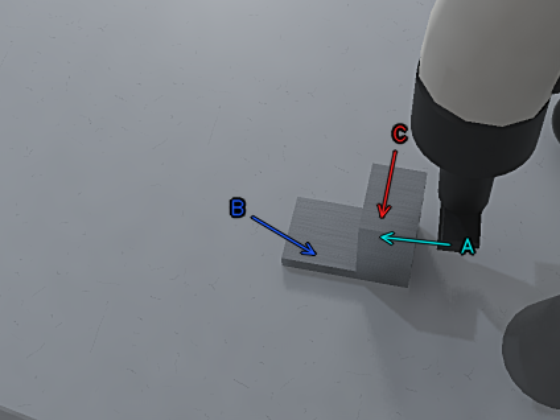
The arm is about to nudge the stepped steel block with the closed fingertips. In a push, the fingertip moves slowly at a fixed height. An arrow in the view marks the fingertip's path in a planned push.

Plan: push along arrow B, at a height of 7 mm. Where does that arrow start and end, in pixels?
From (252, 217) to (313, 253)

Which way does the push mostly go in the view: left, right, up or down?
right

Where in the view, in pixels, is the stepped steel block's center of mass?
(378, 228)

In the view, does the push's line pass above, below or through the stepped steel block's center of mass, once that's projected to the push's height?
Below it

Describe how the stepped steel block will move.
It slides, and turns counterclockwise by about 15° (seen from above).
